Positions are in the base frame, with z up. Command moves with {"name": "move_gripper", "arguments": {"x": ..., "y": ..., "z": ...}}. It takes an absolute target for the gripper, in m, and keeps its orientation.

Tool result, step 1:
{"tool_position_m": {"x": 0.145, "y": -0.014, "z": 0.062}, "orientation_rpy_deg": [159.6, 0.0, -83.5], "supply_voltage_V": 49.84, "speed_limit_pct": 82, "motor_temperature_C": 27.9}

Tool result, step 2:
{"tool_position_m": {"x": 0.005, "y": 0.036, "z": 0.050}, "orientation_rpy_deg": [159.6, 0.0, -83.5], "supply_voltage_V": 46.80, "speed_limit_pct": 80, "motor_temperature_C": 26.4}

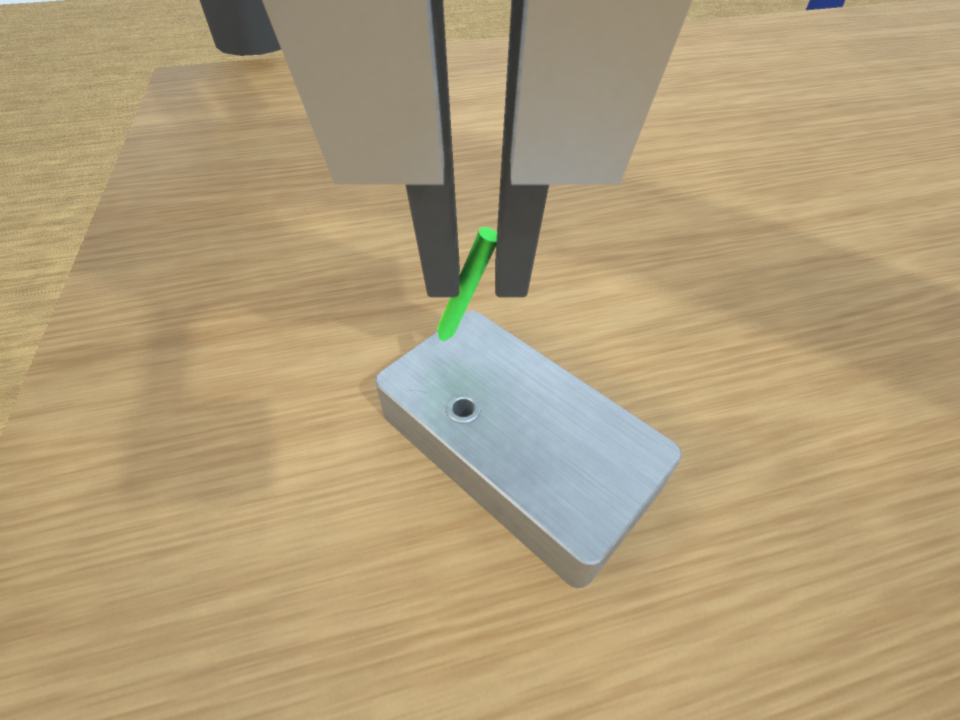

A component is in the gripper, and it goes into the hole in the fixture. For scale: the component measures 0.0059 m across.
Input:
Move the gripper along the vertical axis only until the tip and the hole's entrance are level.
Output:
{"name": "move_gripper", "arguments": {"x": 0.005, "y": 0.036, "z": 0.043}}
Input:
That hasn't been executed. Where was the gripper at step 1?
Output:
{"x": 0.145, "y": -0.014, "z": 0.062}
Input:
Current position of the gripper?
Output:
{"x": 0.005, "y": 0.036, "z": 0.050}
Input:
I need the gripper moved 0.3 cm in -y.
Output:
{"name": "move_gripper", "arguments": {"x": 0.005, "y": 0.033, "z": 0.050}}
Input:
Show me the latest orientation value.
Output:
[159.6, 0.0, -83.5]
